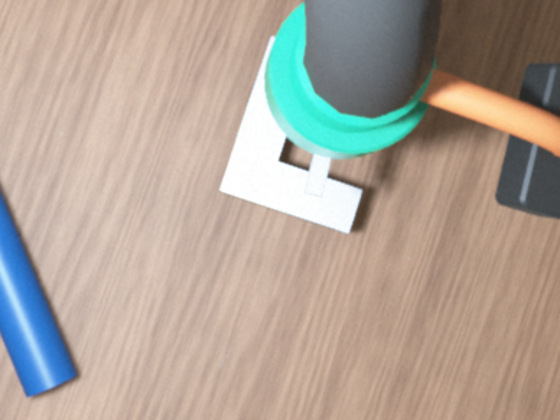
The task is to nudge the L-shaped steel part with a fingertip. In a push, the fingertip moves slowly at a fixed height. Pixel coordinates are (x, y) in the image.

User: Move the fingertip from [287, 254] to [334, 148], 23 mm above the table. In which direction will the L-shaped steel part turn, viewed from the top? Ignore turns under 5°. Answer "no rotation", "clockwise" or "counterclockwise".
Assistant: counterclockwise
